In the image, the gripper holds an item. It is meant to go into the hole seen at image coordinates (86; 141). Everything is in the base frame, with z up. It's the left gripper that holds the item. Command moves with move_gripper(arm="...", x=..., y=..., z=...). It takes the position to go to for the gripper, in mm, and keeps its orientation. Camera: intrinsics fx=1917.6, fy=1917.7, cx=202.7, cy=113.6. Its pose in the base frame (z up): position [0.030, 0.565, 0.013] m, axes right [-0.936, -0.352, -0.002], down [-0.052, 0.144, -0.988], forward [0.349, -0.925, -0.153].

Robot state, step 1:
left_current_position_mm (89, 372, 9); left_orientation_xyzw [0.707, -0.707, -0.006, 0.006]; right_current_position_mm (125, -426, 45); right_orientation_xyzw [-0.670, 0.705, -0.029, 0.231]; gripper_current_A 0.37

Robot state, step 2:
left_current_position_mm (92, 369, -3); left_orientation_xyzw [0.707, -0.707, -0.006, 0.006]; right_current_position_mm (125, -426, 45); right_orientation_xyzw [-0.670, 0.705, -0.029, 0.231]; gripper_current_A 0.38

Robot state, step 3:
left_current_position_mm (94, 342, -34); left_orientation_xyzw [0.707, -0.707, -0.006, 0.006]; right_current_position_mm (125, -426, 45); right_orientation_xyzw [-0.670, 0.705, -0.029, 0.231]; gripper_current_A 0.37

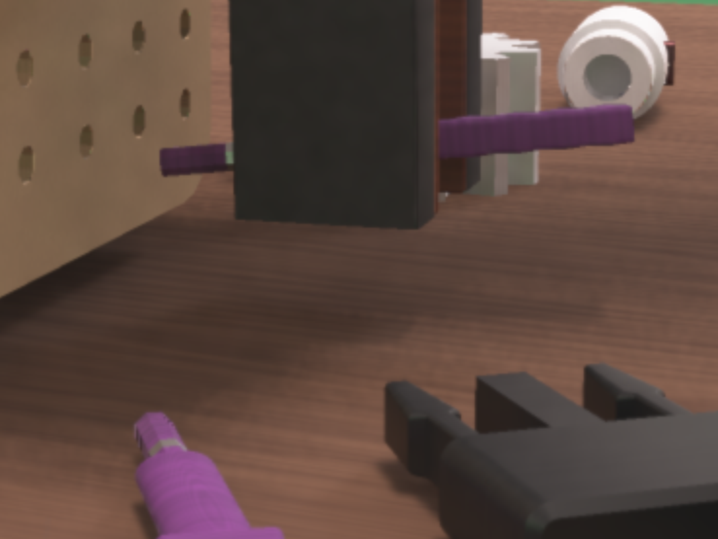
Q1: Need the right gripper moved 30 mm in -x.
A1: move_gripper(arm="right", x=95, y=-426, z=45)
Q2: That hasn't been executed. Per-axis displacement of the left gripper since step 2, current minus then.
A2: (2, -27, -31)
